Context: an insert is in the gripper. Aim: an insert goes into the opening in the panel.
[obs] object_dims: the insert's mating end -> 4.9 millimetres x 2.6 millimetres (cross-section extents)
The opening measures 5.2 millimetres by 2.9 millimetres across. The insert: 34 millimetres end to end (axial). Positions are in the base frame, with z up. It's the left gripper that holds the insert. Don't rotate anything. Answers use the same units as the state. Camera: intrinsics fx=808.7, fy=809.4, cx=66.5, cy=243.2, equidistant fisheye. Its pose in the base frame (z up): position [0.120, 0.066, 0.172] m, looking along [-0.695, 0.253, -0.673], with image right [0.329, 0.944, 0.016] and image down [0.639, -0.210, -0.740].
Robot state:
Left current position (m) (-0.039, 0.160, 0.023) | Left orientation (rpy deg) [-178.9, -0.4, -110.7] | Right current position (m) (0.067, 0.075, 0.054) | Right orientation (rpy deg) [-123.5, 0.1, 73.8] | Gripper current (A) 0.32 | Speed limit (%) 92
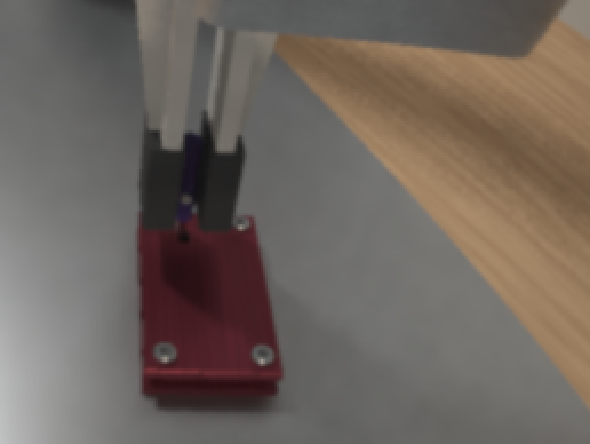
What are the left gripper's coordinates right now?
(-0.039, 0.160, 0.023)

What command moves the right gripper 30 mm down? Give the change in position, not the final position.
(0.000, 0.000, -0.030)

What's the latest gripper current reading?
0.32 A

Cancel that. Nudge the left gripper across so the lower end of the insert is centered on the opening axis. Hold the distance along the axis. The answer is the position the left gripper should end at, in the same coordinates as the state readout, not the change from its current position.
(-0.037, 0.160, 0.023)
